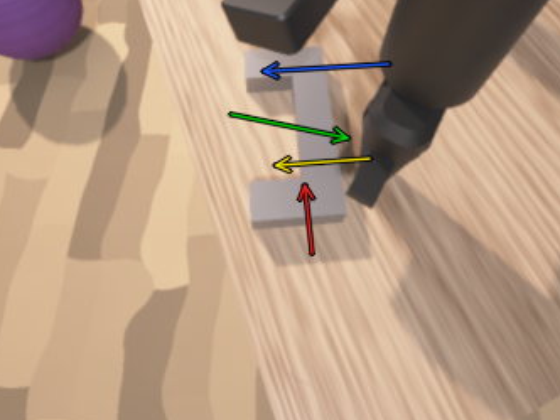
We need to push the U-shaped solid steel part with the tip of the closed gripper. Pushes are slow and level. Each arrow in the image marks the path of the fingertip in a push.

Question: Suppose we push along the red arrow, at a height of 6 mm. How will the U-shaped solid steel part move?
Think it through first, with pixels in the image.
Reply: The push goes from [312, 253] to [304, 185].
In the image, it goes mostly up.
The center of mass is at [299, 129].
The push's line passes through the center of mass.
Pushing up, through the center of mass, slides it with almost no turn.
Answer: It slides along with almost no turn.
